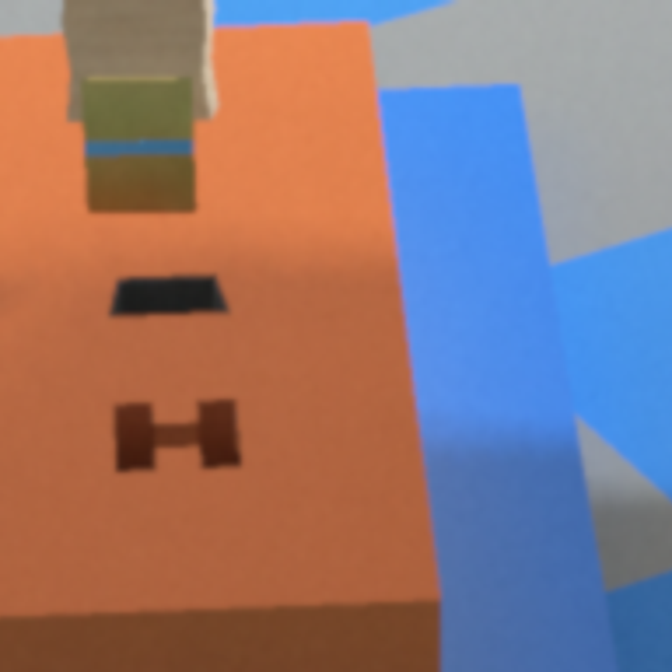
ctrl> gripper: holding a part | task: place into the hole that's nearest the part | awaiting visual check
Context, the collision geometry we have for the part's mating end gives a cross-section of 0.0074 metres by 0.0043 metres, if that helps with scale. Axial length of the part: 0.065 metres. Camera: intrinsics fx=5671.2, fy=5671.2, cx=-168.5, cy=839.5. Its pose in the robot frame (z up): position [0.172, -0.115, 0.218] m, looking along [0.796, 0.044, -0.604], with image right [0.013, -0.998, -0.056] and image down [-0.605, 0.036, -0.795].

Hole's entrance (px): [167, 295]
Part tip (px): [146, 204]
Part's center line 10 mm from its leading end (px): [140, 59]
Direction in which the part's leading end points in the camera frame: [0.06, 0.93, 0.37]
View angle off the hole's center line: 58°
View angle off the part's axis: 74°
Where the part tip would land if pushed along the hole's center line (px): [148, 285]
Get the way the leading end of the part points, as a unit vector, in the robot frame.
[-0.27, -0.01, -0.96]
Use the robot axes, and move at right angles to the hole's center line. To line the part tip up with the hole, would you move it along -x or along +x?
-x
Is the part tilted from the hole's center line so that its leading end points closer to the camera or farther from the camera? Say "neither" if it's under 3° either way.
Closer
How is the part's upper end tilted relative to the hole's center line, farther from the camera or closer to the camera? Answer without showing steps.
Farther
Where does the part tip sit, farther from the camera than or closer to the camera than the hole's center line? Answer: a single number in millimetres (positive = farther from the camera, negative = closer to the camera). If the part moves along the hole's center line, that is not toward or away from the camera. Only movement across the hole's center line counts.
+1.3
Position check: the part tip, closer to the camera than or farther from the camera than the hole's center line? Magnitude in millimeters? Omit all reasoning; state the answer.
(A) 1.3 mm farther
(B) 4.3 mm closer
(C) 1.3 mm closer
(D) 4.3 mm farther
A
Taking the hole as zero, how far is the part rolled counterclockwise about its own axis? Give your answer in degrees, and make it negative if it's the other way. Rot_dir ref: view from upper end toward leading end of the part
-9
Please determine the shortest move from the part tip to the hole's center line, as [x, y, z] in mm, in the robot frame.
[-1.3, -1.3, 0.0]
